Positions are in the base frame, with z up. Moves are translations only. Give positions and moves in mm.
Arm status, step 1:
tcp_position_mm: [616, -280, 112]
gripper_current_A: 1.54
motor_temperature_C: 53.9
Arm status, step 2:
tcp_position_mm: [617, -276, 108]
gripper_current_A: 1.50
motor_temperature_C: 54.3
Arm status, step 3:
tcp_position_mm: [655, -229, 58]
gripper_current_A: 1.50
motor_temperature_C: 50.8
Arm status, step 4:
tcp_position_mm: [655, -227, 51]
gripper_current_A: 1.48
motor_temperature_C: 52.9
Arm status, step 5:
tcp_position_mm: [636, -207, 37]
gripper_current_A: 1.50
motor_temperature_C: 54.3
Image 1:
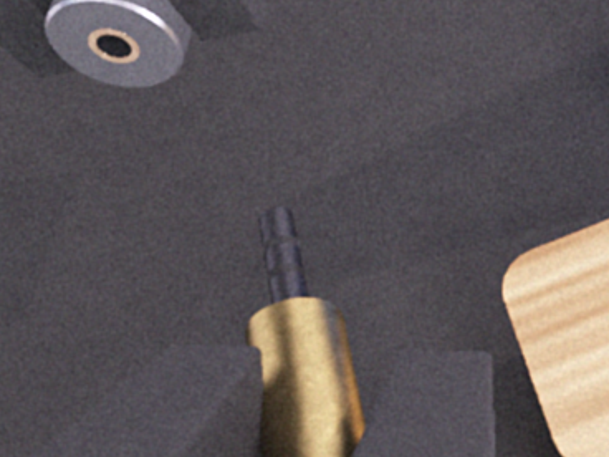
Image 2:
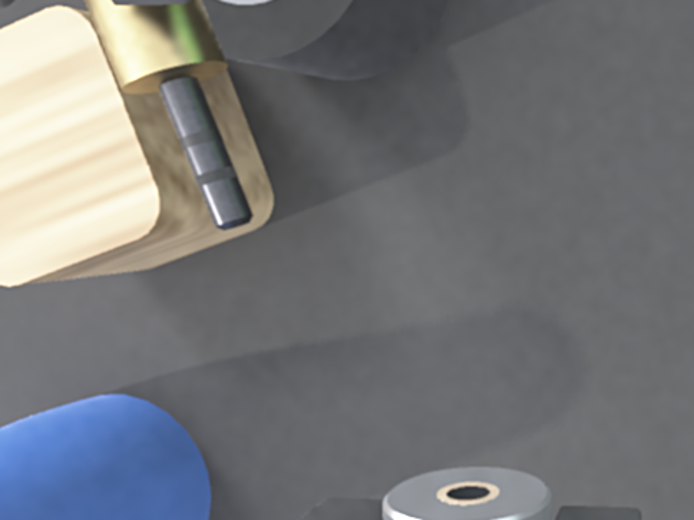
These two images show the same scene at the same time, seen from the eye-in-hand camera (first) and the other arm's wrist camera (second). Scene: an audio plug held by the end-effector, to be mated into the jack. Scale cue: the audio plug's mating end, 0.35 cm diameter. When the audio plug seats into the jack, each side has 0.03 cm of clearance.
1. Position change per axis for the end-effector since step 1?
[20, 73, -75]

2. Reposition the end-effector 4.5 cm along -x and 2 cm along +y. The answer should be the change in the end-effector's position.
[-45, 20, 0]

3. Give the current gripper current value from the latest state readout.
1.50 A
